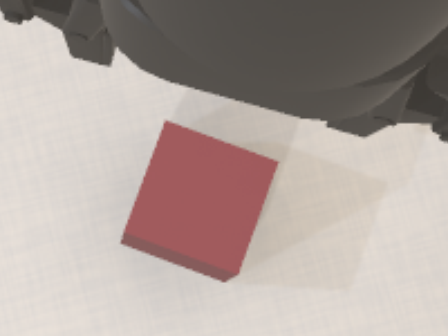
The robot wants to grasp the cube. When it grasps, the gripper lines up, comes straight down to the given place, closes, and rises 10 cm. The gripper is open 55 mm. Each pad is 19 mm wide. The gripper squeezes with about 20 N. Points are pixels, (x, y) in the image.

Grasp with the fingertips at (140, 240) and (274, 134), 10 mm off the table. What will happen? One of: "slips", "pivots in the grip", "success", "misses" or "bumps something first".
bumps something first
